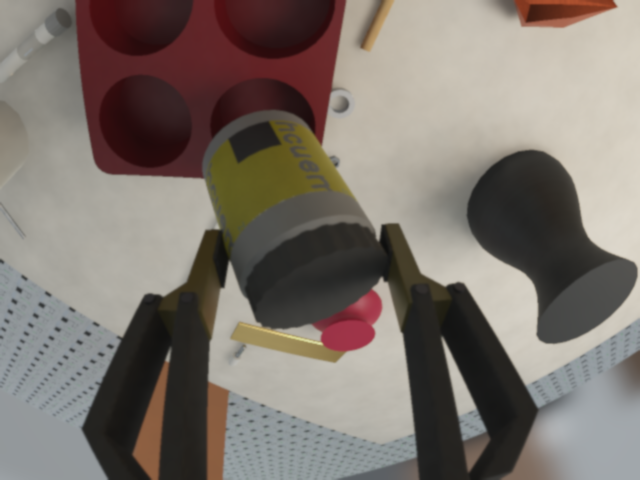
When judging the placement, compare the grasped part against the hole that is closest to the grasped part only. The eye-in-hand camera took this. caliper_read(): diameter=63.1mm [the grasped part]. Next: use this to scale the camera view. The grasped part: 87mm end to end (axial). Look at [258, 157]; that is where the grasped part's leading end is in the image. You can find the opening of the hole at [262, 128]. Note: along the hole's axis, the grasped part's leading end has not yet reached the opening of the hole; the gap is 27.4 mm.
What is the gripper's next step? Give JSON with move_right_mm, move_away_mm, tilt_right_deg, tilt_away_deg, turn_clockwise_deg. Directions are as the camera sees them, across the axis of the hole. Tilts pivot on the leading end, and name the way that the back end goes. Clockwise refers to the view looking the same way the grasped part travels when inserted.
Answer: {"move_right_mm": -1.0, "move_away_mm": -5.2, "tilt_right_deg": -23, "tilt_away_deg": -9, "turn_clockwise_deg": 0}
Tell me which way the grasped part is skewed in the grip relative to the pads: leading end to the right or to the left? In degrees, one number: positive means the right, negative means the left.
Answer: -20
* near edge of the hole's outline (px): [272, 78]
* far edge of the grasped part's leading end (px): [248, 196]
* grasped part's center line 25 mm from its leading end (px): [273, 188]
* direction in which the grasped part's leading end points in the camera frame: [-0.40, -0.76, 0.51]
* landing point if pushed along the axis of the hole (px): [262, 136]
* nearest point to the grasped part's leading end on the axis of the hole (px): [258, 148]
